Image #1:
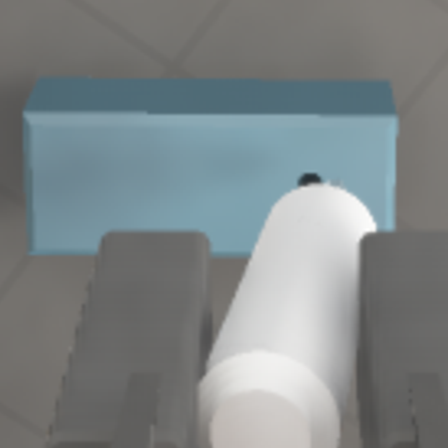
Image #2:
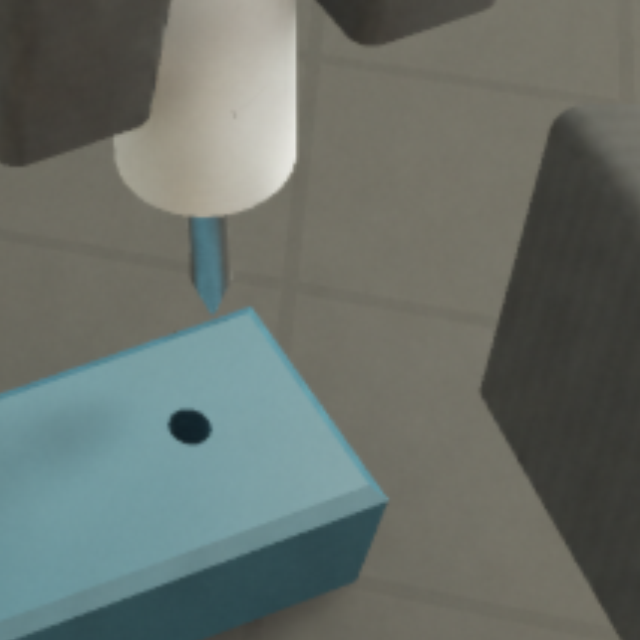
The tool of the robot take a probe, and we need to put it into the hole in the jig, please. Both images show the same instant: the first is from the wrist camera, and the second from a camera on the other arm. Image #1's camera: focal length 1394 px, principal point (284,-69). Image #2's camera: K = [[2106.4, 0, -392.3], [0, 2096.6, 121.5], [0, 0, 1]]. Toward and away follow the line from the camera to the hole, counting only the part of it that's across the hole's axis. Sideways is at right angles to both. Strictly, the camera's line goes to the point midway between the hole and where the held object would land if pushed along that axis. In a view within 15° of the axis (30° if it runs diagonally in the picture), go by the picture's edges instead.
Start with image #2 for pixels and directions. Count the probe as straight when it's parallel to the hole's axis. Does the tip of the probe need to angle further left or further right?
Further left

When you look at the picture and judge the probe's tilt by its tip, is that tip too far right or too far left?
The tip is too far right.

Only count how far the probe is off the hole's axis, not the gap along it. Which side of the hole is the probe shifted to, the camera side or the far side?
The far side, 5 mm.

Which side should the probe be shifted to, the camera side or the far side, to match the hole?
The camera side, 5 mm.
